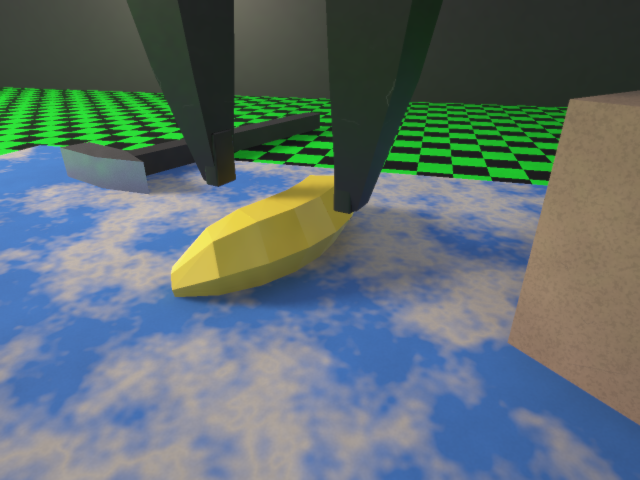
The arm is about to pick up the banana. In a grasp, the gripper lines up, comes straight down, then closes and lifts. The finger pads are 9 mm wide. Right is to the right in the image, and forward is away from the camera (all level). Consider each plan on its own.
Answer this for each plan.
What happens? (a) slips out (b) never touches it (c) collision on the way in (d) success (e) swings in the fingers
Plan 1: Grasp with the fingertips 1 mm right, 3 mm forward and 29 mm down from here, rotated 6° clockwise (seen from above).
d
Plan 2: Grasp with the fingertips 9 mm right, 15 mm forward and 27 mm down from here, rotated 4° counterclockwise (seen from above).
d
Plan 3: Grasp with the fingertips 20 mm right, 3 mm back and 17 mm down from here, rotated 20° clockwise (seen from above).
c
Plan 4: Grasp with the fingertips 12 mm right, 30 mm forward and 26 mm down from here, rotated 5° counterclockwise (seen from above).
d
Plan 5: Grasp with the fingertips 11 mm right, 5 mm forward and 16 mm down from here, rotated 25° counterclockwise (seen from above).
c
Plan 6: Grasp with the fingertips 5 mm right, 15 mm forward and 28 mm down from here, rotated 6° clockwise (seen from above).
d
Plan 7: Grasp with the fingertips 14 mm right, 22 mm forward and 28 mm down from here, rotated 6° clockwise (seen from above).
d
